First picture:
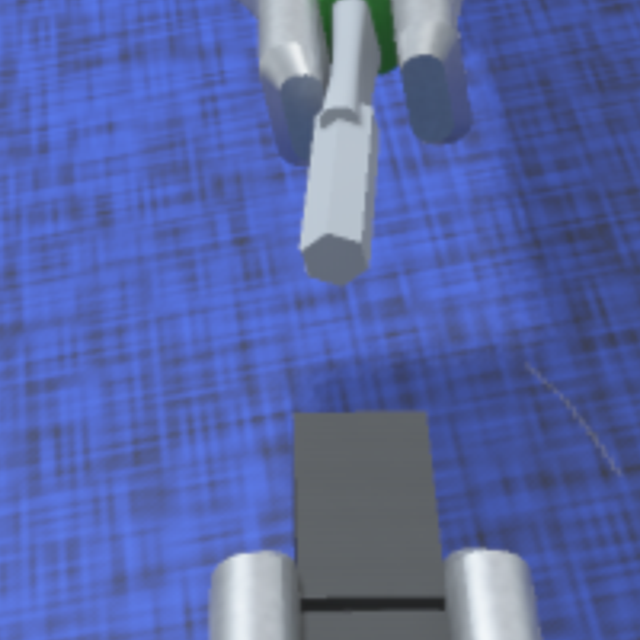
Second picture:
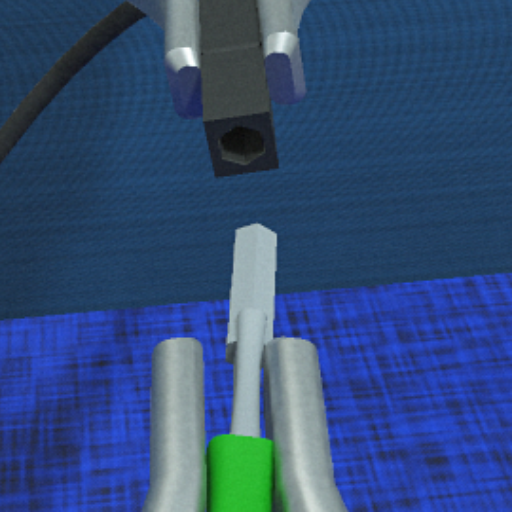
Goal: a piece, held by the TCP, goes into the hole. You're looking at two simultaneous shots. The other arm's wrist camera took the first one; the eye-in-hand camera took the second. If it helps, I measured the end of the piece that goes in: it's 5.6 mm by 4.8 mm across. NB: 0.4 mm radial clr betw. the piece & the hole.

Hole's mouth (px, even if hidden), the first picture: [358, 465]
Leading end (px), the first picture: [334, 260]
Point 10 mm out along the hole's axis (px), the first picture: [352, 366]
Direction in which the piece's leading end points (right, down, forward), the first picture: [-0.08, 0.52, -0.85]
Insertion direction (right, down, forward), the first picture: [0.02, 0.52, -0.85]
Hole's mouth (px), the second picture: [241, 145]
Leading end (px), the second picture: [255, 239]
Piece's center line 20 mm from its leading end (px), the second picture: [247, 369]
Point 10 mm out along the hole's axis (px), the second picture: [245, 193]
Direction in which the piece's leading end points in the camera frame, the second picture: [0.09, -0.57, 0.82]
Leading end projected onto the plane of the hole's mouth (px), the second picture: [246, 136]
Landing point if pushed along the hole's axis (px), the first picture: [345, 450]
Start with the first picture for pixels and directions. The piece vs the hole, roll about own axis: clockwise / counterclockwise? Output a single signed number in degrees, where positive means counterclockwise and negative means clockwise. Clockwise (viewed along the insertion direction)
-14
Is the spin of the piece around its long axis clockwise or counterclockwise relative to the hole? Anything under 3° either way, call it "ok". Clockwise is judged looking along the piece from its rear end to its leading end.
Clockwise
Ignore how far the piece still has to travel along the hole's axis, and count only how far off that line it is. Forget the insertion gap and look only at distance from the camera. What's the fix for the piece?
Move it away from the camera.
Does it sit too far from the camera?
No.
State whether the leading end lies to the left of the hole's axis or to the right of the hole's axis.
Left
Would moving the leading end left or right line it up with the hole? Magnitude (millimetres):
0.8 mm right
